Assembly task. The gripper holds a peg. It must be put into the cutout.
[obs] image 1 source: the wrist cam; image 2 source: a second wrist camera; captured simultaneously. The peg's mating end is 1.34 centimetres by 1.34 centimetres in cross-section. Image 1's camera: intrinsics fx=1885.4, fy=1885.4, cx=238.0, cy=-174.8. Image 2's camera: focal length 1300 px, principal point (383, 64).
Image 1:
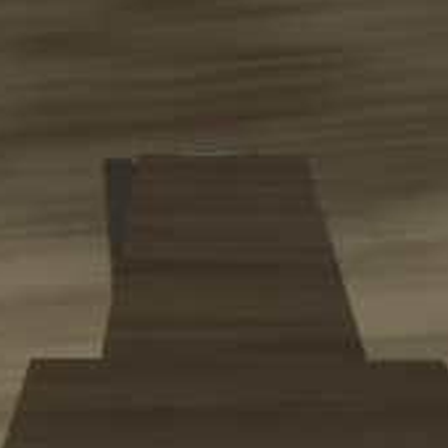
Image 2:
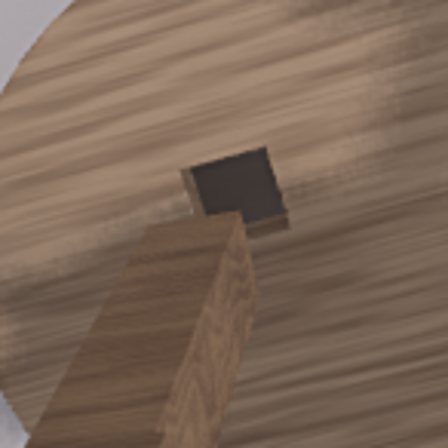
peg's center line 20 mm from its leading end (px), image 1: (224, 303)
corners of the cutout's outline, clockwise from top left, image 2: (179, 170), (265, 147), (290, 228), (206, 251)
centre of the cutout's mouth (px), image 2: (235, 199)
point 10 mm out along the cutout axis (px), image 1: (178, 258)
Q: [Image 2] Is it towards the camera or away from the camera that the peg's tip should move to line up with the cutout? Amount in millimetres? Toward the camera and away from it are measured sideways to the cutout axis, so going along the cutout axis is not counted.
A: 4.5 mm towards
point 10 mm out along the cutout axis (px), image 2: (229, 222)
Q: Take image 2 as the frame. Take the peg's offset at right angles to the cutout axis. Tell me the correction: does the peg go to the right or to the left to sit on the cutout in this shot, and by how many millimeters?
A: To the right, 2.0 millimeters
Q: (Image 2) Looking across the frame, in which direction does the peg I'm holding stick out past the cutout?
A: To the left.
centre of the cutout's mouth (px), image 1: (186, 231)
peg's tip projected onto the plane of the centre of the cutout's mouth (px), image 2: (215, 222)
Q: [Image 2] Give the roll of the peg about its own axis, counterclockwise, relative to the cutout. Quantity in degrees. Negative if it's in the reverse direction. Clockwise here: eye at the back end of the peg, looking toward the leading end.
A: -5
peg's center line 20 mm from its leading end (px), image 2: (178, 323)
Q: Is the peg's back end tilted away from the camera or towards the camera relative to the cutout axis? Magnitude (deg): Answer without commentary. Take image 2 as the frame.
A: 1 degree away
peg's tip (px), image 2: (204, 261)
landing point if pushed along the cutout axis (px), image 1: (228, 198)
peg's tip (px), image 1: (221, 238)
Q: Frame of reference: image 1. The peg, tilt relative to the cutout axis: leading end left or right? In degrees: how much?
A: 3 degrees left
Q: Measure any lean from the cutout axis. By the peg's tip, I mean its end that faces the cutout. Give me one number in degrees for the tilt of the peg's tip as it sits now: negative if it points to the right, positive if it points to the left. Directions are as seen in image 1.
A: +3°
